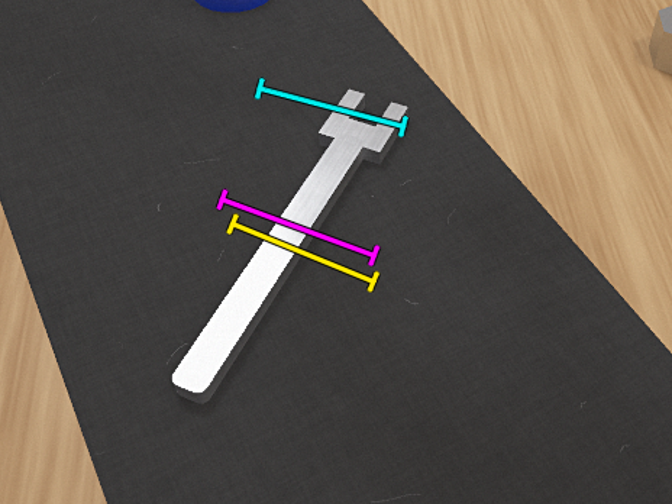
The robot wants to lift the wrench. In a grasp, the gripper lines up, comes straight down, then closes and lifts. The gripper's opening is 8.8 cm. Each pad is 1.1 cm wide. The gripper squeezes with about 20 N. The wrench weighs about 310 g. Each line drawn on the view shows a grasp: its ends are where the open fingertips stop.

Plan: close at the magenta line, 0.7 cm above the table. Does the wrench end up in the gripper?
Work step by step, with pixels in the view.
Open fingertips: [222, 199] and [374, 255]
Way in: clear.
The fingers overlap it by 0.3 cm from their tips.
Width at the pads: 1.6 cm
Once gripped, the pads press on it head-on.
Weight: about 310 g
Center of mass: [304, 216], 1.0 cm horizontally from the middle of where it's gripped
The pads can hold that.
Answer: Yes
